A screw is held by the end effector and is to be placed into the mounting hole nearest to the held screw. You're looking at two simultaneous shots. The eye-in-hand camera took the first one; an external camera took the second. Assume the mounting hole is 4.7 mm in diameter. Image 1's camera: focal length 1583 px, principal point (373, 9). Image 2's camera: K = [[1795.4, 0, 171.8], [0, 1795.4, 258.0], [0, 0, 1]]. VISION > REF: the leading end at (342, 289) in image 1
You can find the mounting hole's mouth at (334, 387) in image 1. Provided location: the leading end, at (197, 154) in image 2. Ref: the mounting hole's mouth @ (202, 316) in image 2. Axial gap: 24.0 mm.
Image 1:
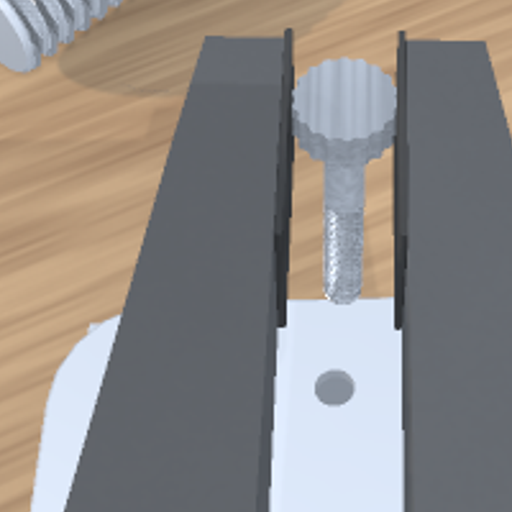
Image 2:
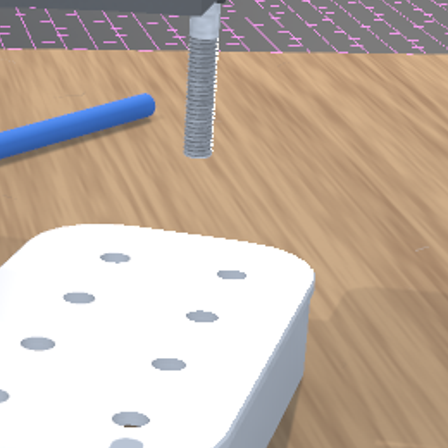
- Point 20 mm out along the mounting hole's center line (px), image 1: (324, 296)
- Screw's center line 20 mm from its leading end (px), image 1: (344, 176)
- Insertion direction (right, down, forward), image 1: [0.03, 0.67, 0.75]
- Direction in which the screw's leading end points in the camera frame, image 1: [-0.02, 0.67, 0.74]
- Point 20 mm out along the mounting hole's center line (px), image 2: (211, 180)
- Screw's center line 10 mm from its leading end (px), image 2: (201, 82)
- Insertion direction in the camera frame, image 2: [-0.06, 0.94, 0.34]
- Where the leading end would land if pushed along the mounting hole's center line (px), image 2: (186, 320)
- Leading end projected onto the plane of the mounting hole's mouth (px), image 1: (352, 400)

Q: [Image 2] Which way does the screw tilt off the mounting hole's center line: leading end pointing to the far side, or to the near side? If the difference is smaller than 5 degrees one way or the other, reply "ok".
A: ok

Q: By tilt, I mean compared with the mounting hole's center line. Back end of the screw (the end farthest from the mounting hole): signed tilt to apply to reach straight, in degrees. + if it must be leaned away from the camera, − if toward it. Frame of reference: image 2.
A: 3°

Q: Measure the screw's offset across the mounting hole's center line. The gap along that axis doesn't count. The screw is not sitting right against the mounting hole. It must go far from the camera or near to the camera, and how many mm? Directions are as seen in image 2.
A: Far from the camera, by 1.7 mm.
